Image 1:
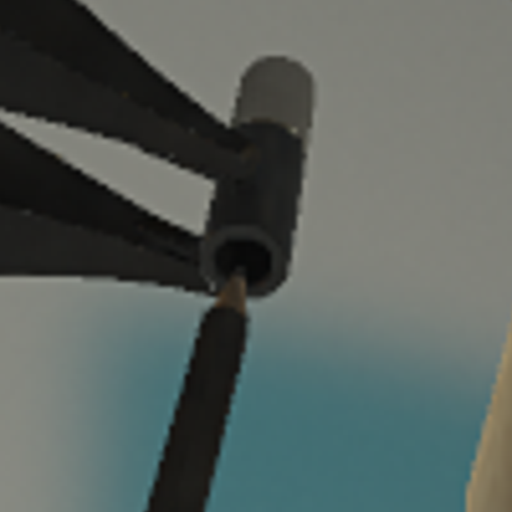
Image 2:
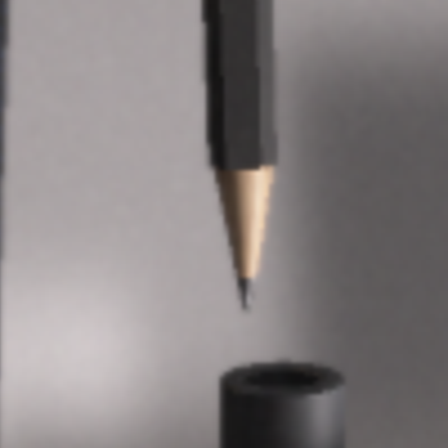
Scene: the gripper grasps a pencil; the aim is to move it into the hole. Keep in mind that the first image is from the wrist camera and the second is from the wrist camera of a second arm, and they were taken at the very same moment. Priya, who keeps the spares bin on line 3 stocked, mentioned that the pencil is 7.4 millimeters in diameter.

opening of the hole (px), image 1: (243, 263)
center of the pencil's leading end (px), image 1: (240, 267)
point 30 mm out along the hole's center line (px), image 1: (219, 376)
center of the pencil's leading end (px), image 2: (246, 310)
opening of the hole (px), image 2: (282, 376)
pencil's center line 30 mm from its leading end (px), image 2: (238, 34)
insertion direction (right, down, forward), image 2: [0.03, 0.94, 0.34]
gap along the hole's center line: 7 mm
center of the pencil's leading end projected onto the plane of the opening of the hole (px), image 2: (247, 376)
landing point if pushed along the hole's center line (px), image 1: (245, 242)
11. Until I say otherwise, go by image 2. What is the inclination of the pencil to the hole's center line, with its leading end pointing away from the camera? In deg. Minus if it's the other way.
1.4
